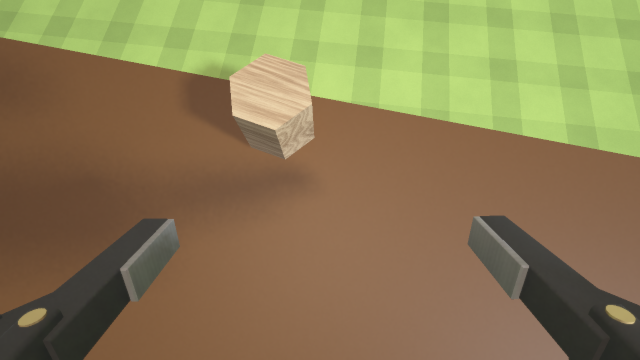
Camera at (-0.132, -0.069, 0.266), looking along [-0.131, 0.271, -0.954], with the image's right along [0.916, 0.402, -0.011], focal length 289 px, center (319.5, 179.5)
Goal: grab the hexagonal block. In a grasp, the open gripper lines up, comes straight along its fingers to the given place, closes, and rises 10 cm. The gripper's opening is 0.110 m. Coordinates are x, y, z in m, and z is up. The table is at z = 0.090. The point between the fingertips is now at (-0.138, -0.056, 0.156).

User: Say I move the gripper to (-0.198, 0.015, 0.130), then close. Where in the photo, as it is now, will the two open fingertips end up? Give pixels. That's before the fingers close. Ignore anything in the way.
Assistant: (175, 77) and (373, 74)

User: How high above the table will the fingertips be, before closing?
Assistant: 0.040 m

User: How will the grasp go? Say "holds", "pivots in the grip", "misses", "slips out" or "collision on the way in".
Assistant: holds
